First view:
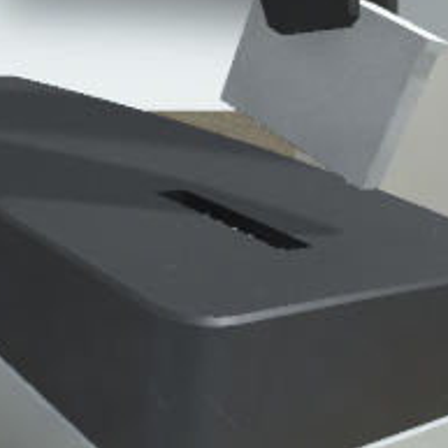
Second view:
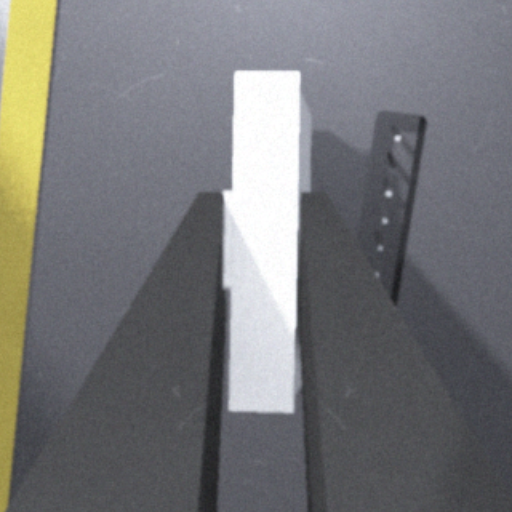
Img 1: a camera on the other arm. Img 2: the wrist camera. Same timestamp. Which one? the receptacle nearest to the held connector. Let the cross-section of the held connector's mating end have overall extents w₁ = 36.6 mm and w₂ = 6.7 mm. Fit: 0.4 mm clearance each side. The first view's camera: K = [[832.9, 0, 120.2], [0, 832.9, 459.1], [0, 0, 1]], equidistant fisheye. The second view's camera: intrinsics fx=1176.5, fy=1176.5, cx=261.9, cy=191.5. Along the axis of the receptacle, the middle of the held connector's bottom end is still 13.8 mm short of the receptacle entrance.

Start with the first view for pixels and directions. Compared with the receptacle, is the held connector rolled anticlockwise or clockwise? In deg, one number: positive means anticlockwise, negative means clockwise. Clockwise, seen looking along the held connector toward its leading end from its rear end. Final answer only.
8
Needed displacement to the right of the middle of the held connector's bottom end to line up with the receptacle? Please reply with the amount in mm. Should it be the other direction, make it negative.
-10.7
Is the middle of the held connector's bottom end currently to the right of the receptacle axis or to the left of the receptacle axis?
Right
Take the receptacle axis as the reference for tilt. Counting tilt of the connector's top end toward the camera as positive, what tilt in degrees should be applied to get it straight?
-8°
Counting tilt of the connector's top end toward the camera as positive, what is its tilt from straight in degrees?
8°
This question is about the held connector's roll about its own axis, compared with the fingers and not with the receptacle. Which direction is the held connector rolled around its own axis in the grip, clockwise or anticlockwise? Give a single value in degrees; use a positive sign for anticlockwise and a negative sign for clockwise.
-1
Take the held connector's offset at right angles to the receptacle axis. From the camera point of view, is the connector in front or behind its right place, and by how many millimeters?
Behind, 9.4 mm
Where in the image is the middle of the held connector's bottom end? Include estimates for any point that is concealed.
x=295, y=141
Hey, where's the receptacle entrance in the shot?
x=228, y=216
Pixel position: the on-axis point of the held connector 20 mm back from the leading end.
x=334, y=43
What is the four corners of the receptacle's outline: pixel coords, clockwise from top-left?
x=152, y=192, x=184, y=189, x=314, y=246, x=281, y=251
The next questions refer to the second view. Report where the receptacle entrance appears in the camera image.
x=382, y=237
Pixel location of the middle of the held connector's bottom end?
x=284, y=244
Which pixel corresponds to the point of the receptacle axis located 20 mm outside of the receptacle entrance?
x=390, y=273
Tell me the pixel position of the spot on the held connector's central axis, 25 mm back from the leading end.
x=267, y=241
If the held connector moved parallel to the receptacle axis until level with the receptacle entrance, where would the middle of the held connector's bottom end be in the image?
x=287, y=222
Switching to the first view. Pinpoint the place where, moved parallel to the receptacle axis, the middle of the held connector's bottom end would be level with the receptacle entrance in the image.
x=287, y=211
